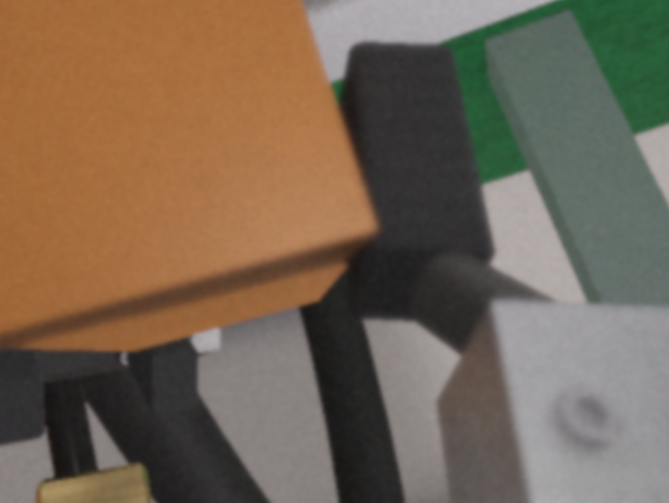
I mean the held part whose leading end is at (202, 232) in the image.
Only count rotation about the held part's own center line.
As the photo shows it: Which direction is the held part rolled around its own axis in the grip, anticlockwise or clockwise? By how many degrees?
17° anticlockwise

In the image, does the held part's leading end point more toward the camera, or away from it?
Away

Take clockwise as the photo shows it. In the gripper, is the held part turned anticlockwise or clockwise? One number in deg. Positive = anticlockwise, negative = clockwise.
+17

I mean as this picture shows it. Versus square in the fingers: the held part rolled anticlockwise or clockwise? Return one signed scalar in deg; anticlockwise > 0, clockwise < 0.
+17

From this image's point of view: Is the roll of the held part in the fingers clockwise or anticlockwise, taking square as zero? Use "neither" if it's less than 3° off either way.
Anticlockwise
